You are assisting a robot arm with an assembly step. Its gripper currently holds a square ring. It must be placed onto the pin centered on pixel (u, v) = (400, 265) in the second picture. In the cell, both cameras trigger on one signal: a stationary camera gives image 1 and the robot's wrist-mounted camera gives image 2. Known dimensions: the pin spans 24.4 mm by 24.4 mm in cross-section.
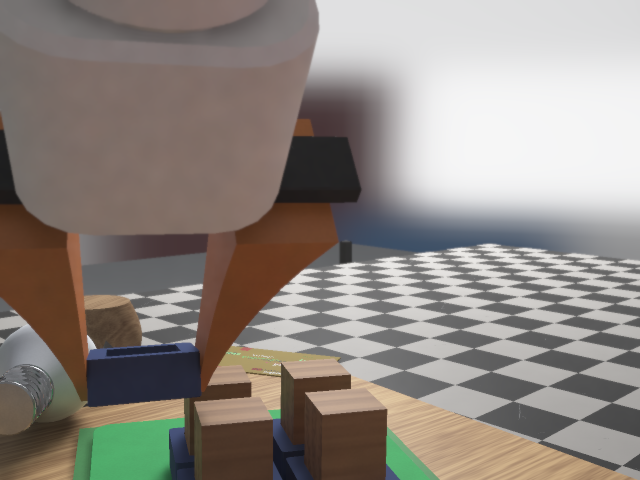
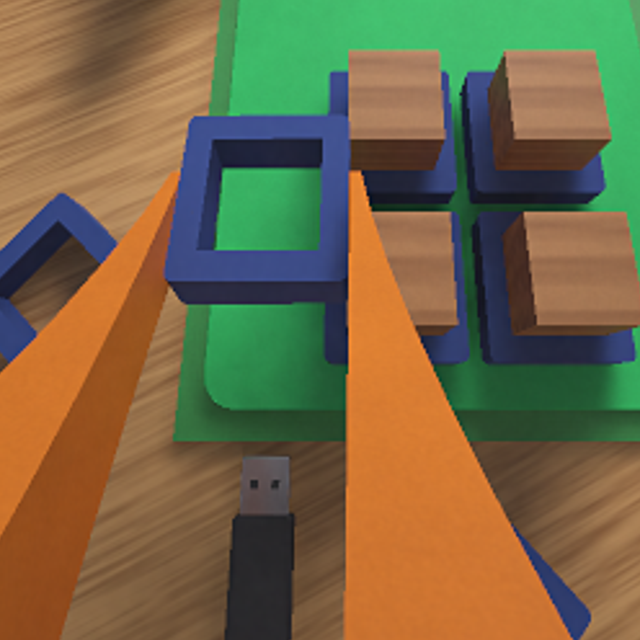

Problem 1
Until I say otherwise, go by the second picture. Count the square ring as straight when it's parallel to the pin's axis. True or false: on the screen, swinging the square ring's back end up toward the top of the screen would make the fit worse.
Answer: True
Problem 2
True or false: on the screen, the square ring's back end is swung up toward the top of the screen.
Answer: True
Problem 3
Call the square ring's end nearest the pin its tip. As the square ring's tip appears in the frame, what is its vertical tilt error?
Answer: Tip tilted down
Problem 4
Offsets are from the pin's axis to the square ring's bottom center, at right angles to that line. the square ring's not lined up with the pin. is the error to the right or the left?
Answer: to the left
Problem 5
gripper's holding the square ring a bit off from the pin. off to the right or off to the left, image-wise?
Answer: to the left
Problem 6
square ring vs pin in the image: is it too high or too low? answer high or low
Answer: high
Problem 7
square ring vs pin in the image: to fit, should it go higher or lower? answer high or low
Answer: low
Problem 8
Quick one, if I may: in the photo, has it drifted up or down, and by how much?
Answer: Up, 9.0 mm
